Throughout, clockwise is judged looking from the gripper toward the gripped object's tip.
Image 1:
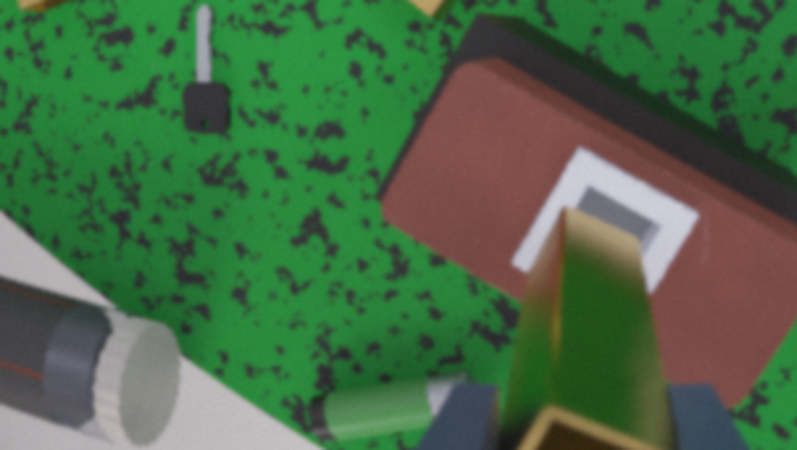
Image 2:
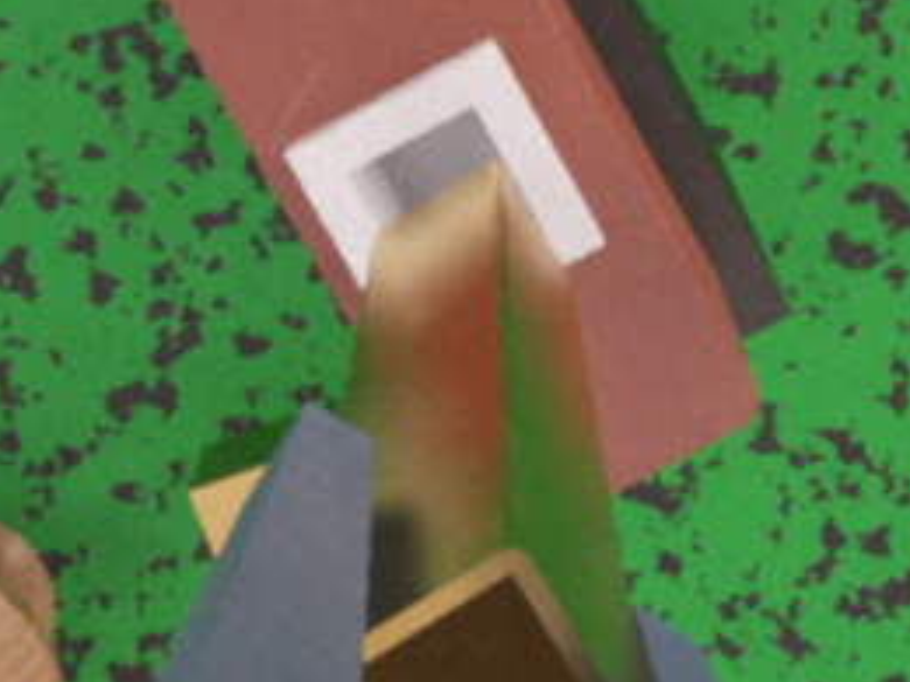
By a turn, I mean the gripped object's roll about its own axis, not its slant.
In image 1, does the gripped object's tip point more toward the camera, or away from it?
Away

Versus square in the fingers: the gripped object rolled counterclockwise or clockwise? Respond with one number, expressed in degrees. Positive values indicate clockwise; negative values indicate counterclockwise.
26

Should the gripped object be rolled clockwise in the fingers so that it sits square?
No
